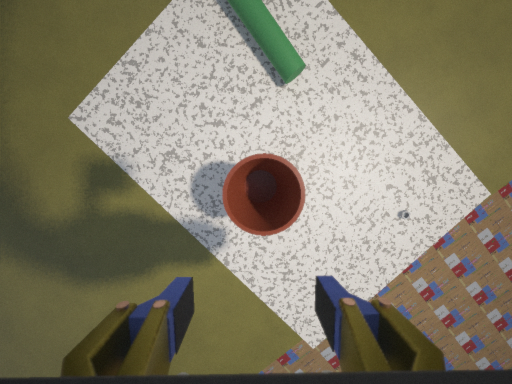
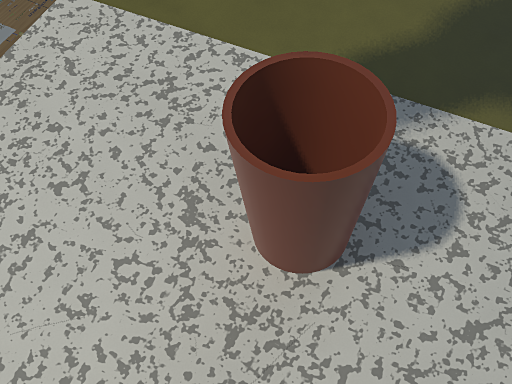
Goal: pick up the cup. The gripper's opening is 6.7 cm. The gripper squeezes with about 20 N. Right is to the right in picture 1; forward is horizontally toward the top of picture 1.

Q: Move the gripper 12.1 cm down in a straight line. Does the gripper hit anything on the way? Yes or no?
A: Yes
